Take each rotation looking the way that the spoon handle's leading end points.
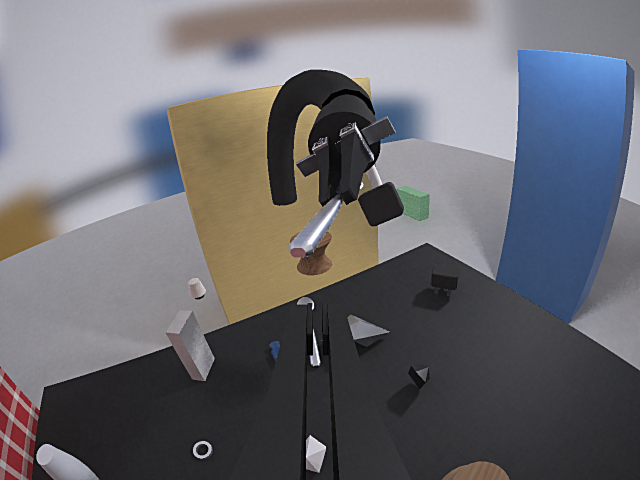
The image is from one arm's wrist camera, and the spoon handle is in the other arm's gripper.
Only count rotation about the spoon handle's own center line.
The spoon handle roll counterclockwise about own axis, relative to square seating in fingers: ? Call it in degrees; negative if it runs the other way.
18

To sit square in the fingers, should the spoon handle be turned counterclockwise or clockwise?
clockwise
